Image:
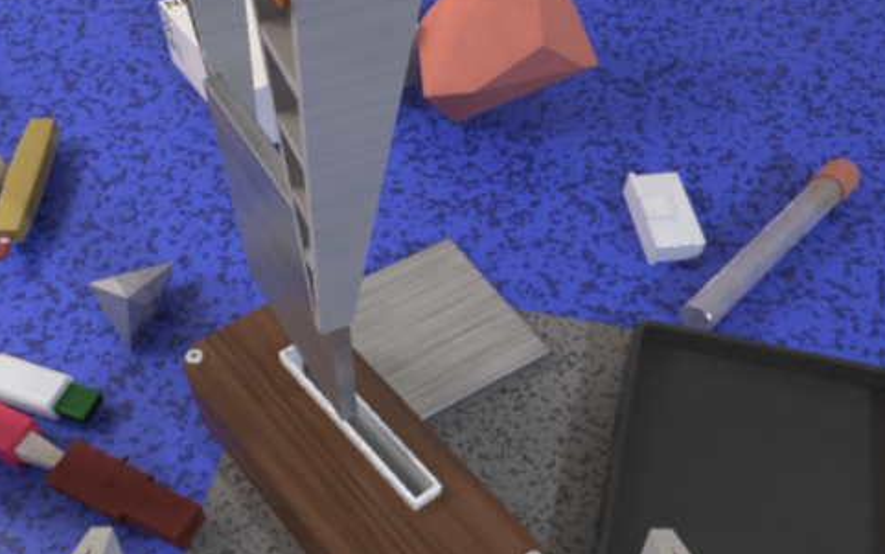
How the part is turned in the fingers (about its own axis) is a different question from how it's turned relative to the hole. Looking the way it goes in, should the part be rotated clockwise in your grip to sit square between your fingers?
Yes
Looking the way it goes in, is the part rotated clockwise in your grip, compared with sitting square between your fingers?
No
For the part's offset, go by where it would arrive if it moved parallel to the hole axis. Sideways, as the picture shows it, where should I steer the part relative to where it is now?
Further right
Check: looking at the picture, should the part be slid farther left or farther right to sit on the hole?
Farther right
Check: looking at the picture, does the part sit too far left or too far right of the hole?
Too far left
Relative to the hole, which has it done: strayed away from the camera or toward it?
away
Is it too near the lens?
No
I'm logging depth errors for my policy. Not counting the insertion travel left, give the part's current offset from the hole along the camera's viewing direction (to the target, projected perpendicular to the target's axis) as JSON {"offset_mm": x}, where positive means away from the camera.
{"offset_mm": 21}
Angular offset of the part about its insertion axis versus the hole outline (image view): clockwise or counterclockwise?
clockwise
